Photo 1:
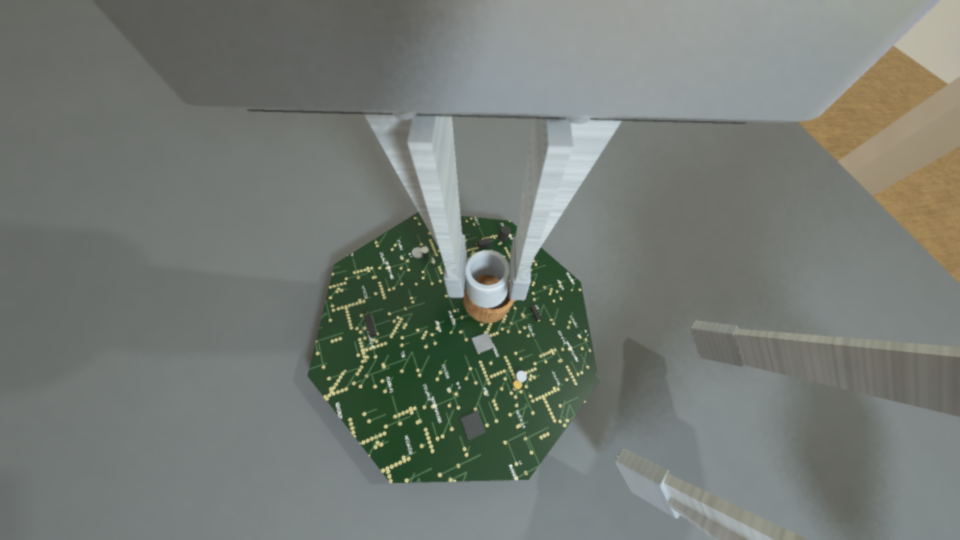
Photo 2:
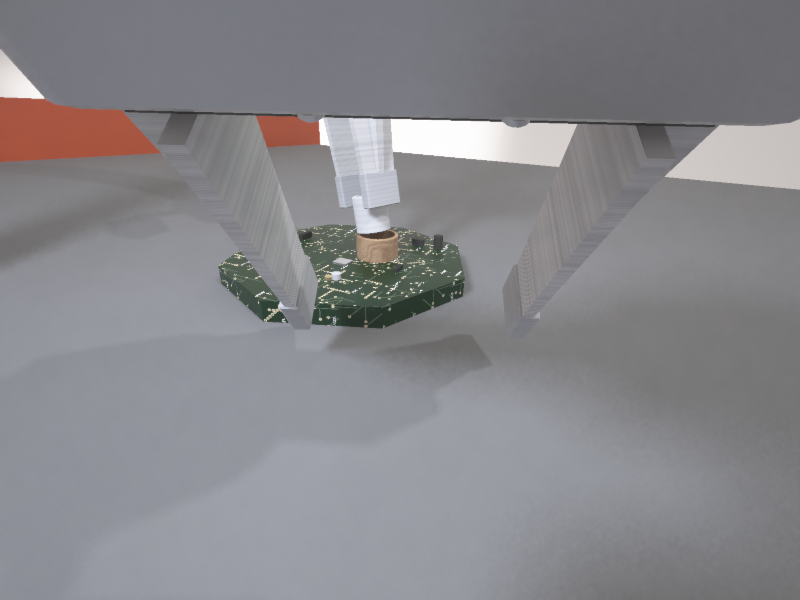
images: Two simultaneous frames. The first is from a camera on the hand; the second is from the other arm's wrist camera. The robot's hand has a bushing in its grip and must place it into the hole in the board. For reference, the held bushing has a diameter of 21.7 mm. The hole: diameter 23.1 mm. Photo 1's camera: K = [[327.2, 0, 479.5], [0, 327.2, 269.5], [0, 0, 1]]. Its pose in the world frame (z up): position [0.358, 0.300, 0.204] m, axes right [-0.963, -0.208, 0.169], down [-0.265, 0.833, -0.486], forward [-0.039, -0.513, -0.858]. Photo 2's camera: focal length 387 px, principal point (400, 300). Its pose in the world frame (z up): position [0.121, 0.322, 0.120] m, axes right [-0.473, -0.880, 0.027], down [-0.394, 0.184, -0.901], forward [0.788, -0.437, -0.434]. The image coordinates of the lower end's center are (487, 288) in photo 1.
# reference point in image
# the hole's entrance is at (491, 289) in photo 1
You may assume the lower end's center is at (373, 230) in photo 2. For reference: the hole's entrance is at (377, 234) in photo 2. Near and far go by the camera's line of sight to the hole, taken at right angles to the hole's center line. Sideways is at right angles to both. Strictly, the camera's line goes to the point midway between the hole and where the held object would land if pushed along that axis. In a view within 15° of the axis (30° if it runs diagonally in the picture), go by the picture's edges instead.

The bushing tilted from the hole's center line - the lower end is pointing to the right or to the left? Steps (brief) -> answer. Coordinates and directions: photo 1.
Lower end at (487, 288)
20 mm back along its center line: (487, 271)
If it were straight, that would be at (494, 270)
The difference has a component of 6.2 px to the left
At about 2.09 px/mm, that's 6.2 / 2.09 = 3.0 mm
Its top leans asin(3.0 / 20) = 9° that way, so its lower end points to the right
Final answer: Right
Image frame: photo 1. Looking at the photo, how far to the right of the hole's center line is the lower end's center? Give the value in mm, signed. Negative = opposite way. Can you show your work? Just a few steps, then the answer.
Lower end at (487, 288), hole at (491, 289)
Gap along the axis ≈ 2.1 mm
Pushed straight in, it lands at (486, 290)
Its miss has a component of 4.6 px to the left
Scale that way ≈ 1.86 px/mm
Offset = 4.6 / 1.86 = 2.5 mm
Final answer: -2.5
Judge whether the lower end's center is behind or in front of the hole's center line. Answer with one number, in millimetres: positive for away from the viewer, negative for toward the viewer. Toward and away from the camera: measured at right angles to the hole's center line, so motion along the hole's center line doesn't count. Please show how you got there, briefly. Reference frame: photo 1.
Photo 1: lower end at (487, 288), hole at (491, 289)
Photo 2: lower end at (373, 230), hole at (377, 234)
Let g be the gap along the axis, d the offset away from photo 1's camera, and s the offset to the right in photo 1
s ≈ -2.5 mm
In photo 1 it looks -0.6 mm out along the axis: 0.48 g + 0.88 d + 0.01 s = -0.6
In photo 2 it looks 2.5 mm out along the axis: 0.96 g + 0.07 d - 0.27 s = 2.5
Solving: g = 2.0 mm, d = -1.8 mm
Final answer: -1.8
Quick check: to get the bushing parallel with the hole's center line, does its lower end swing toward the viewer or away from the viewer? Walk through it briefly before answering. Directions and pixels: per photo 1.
Lower end at (487, 288)
20 mm back along its center line: (487, 271)
If it were straight, that would be at (494, 270)
The difference has a component of 3.8 px toward the viewer
At about 1.79 px/mm, that's 3.8 / 1.79 = 2.1 mm
Its top leans asin(2.1 / 20) = 6° that way, so its lower end points away from the viewer
Final answer: Toward
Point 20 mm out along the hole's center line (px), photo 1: (499, 271)
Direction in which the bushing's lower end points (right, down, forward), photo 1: [0.01, 0.46, 0.89]
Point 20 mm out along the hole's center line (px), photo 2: (377, 202)
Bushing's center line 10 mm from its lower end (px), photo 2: (371, 214)
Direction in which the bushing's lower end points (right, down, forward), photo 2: [0.12, 0.94, 0.33]
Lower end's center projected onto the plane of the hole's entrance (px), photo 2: (373, 233)
